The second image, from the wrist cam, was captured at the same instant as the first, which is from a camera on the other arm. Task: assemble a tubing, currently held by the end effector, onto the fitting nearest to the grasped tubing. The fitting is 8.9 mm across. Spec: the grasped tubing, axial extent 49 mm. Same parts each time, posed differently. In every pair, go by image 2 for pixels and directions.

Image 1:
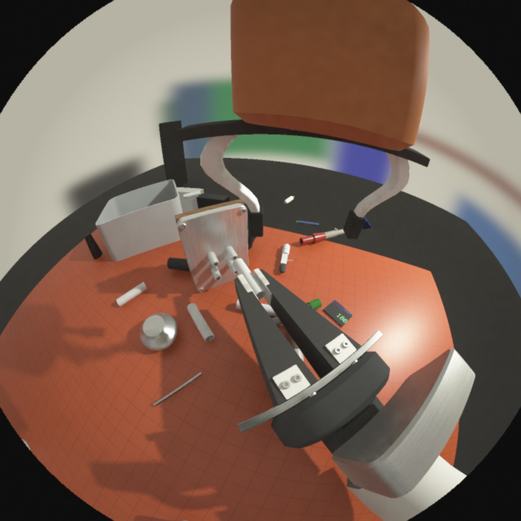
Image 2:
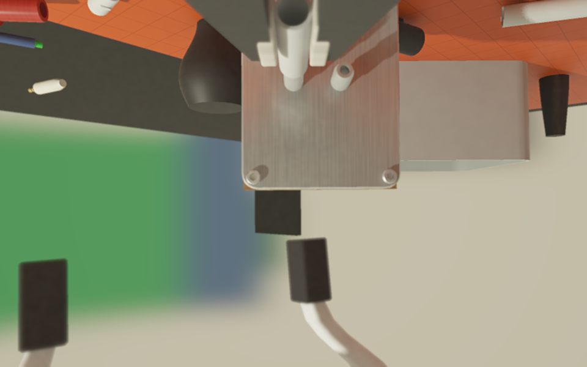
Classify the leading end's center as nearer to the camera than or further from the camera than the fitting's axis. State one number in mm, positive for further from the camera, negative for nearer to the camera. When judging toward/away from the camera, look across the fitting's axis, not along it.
0.0
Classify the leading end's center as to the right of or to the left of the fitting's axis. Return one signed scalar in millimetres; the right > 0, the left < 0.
0.0
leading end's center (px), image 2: (293, 64)
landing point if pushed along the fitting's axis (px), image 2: (293, 70)
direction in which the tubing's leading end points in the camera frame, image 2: [0.00, 0.04, 1.00]

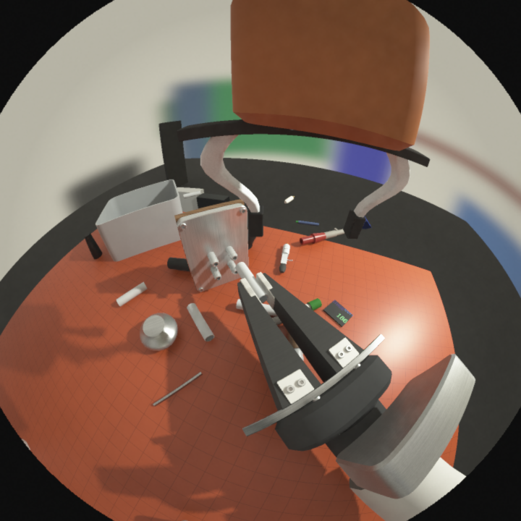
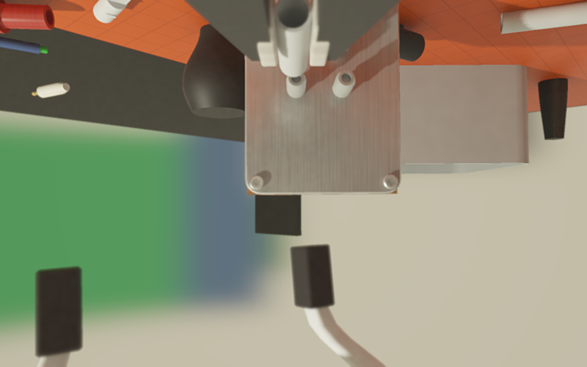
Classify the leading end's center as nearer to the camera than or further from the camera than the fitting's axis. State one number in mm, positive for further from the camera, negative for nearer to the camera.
2.9
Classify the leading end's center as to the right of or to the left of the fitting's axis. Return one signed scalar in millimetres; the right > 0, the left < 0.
-1.2
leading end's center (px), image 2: (293, 63)
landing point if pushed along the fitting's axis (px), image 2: (293, 71)
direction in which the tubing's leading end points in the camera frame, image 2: [0.00, 0.01, 1.00]

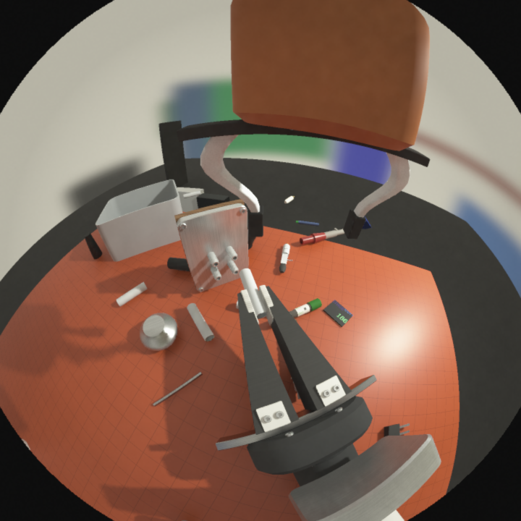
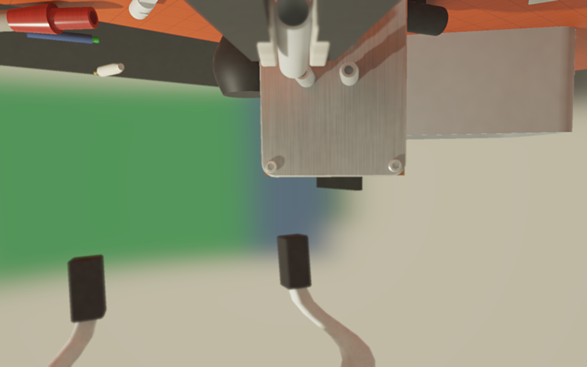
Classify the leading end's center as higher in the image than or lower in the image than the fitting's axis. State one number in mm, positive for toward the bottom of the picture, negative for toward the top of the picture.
1.7
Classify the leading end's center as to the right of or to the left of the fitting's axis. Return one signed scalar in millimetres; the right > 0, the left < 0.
0.1
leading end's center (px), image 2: (293, 64)
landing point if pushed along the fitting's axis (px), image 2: (302, 75)
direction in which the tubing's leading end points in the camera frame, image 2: [0.00, 0.04, 1.00]

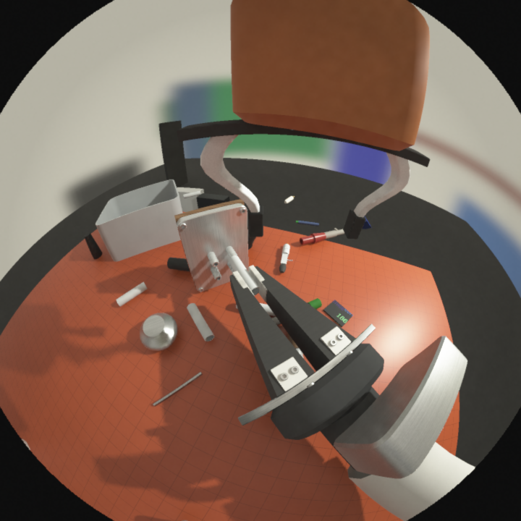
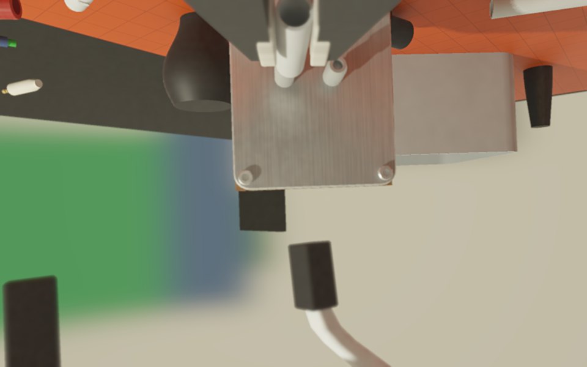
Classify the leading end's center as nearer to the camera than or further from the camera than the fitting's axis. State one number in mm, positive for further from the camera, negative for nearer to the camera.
0.5
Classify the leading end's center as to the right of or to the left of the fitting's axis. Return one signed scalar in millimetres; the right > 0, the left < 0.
1.9
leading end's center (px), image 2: (290, 63)
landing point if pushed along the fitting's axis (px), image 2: (289, 64)
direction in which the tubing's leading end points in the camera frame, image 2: [-0.04, 0.03, 1.00]
